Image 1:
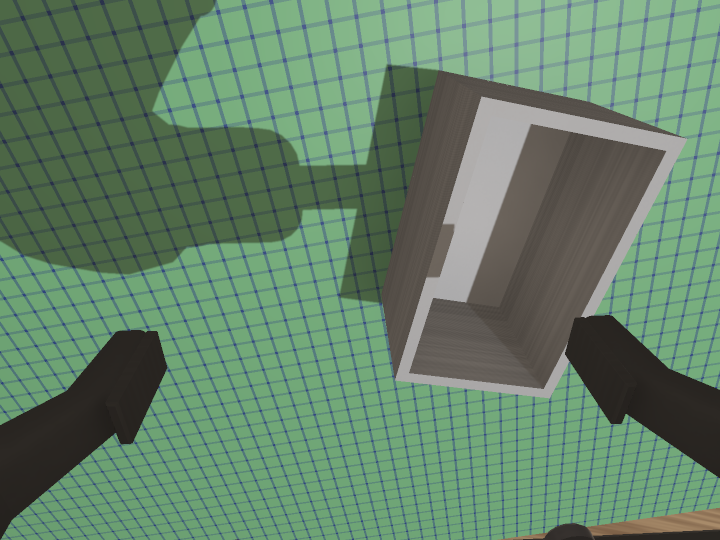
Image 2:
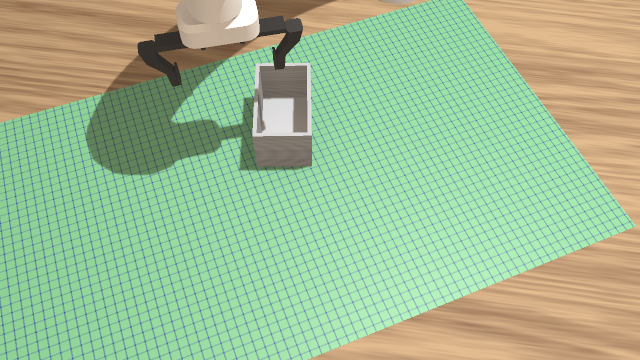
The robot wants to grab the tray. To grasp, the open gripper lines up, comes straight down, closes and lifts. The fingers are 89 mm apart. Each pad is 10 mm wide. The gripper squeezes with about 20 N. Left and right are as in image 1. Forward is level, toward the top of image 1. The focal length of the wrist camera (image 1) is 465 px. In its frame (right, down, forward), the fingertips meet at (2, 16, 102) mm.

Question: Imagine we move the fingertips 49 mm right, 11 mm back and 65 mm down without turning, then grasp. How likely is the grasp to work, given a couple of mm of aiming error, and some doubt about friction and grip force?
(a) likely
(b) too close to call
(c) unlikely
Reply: a

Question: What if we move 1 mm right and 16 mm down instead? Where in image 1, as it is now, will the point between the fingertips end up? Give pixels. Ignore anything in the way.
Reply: (369, 301)
